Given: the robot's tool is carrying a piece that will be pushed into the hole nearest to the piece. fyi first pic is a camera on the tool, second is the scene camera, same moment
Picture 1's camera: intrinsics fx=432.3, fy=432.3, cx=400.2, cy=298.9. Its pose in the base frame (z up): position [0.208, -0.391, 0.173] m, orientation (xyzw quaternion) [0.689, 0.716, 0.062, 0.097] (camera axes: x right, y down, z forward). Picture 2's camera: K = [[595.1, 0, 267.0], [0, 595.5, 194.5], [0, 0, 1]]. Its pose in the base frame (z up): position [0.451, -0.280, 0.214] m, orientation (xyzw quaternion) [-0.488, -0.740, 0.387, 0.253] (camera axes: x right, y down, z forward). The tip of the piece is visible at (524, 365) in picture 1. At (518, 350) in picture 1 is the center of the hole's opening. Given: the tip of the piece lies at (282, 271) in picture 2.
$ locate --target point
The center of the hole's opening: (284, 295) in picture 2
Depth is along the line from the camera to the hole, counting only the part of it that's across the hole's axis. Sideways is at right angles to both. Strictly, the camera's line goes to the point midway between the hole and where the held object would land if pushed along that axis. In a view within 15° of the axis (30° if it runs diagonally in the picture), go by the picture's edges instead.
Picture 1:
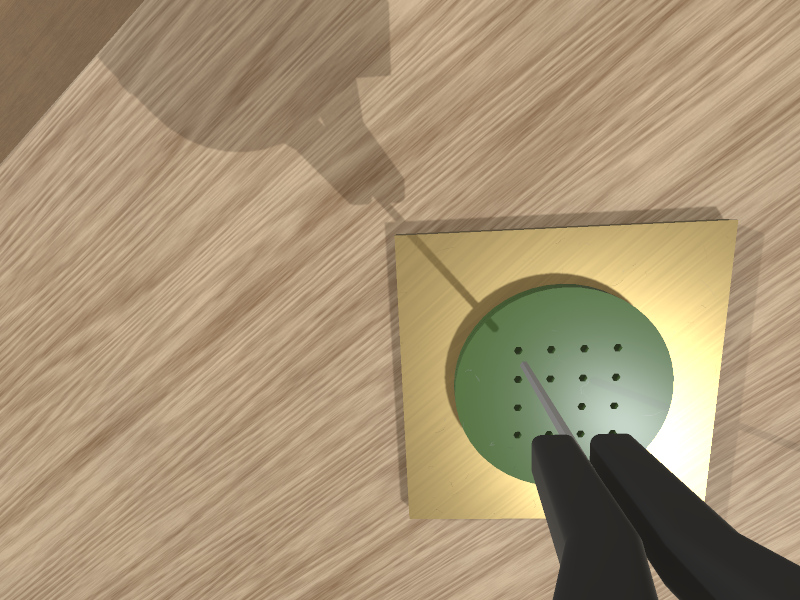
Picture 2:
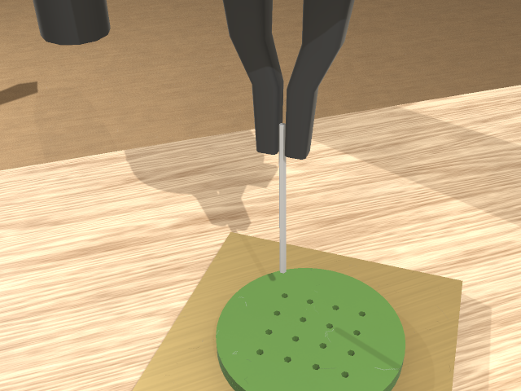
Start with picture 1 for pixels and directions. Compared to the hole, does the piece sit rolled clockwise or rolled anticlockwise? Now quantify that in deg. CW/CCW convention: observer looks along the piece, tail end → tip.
Can't tell exactly from this view: probably between 12° clockwise and 19° anticlockwise. I'd look again from closer, or from another side.
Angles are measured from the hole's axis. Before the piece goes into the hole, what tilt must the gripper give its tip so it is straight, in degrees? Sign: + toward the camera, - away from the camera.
+3°
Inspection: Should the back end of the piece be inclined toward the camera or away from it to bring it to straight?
The back end should be inclined 3° away from the camera.
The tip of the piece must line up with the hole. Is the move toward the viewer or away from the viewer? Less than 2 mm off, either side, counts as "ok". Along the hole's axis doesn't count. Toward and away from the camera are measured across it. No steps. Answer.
ok
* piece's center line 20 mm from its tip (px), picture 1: (537, 387)
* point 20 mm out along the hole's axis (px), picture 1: (531, 370)
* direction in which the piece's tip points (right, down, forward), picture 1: [0.08, -0.18, 0.98]
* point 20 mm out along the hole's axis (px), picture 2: (285, 263)
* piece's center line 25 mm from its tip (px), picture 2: (282, 226)
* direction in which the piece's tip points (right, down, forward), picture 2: [0.02, 0.85, 0.53]
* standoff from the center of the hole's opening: 15 mm
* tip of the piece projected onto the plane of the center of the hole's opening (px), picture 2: (282, 295)
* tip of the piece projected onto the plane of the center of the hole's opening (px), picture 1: (515, 350)
